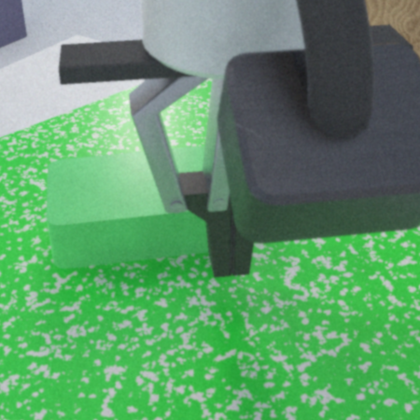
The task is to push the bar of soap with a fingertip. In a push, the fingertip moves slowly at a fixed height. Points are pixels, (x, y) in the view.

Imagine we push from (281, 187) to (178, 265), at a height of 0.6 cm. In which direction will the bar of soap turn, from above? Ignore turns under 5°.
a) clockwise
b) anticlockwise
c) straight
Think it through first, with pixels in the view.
In the view, it goes mostly left.
The center of mass is at (138, 203). Projected to the push's height, it's at (138, 213).
The push's line passes below the center of mass.
Pushing left, below the center of mass, turns it clockwise.
Answer: a
